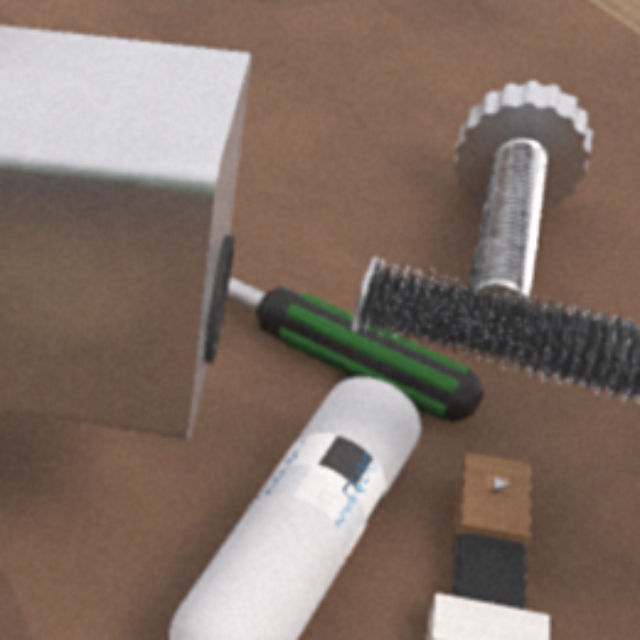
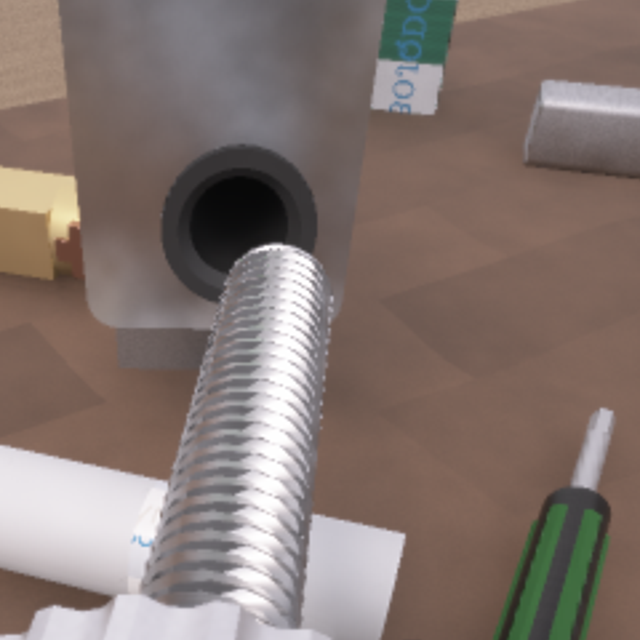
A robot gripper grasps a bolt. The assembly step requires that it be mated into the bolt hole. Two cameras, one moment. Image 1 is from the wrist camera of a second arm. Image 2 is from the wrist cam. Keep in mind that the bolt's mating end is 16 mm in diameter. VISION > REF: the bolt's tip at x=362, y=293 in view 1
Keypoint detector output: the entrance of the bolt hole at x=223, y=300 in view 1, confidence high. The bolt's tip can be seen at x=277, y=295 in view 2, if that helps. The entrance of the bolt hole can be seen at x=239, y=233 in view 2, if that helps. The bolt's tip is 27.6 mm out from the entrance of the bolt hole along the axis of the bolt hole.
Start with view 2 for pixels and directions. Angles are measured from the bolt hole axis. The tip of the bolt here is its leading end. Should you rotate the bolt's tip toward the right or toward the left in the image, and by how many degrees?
Toward the left, 9°
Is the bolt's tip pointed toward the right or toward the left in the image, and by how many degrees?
Toward the right, 9°
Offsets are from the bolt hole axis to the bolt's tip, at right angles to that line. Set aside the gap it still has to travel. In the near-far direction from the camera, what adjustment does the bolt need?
Move it farther from the camera.
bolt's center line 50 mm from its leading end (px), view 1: x=616, y=356
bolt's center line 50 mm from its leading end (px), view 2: x=232, y=539
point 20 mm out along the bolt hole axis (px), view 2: x=243, y=291
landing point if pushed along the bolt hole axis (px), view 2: x=267, y=213
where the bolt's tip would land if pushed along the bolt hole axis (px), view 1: x=228, y=274
